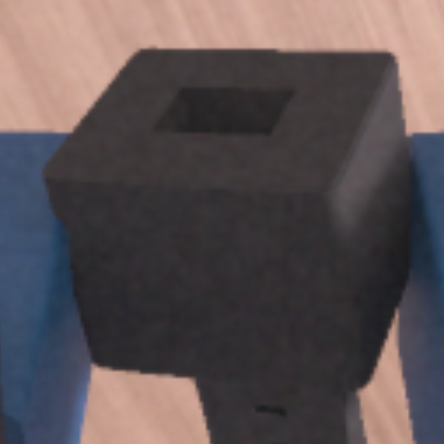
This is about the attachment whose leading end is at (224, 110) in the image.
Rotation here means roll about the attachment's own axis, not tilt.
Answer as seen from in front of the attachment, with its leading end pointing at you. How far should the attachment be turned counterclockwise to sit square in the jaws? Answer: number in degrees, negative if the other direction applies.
18

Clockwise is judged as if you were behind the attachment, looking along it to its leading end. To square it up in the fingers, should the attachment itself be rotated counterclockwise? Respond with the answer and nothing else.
No

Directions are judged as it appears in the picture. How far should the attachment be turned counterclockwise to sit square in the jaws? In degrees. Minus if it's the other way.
18
